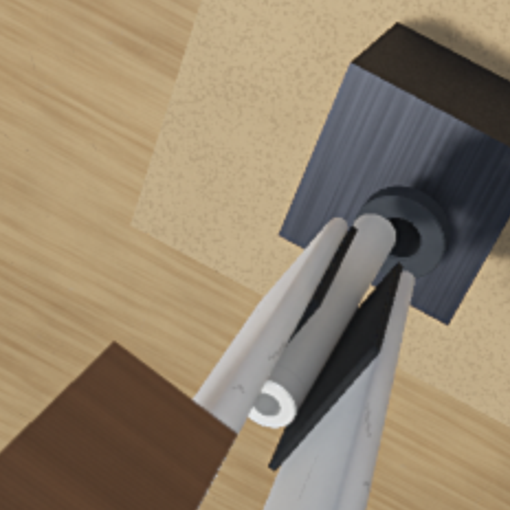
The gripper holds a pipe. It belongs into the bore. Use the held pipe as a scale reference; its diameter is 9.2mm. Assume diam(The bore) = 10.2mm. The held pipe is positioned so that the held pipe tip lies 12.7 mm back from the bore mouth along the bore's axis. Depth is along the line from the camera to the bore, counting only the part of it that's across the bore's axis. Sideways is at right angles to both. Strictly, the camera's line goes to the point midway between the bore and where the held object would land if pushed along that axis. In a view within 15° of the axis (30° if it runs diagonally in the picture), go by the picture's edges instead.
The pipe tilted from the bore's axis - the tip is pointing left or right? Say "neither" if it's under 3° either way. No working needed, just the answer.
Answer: neither
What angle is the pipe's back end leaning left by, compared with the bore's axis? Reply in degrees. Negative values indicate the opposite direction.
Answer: -1
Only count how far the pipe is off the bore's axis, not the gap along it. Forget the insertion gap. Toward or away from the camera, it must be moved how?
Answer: Away from the camera
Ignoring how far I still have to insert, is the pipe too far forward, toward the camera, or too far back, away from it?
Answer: It's too far forward.
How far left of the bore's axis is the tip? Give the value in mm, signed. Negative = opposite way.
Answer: 4.9
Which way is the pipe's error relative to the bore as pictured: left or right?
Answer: Left
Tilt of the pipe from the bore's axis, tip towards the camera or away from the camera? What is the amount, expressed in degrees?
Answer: 1° towards
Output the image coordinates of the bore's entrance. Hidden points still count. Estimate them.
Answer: (398, 239)
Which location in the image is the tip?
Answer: (374, 233)
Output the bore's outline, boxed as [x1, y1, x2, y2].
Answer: [376, 219, 420, 258]
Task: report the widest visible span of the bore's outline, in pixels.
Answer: 46
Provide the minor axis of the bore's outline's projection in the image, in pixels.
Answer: 37
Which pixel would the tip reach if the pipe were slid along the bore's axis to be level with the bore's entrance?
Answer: (394, 203)
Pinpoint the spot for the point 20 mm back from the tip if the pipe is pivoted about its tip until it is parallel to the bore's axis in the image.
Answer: (335, 290)
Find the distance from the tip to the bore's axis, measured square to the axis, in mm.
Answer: 8.9
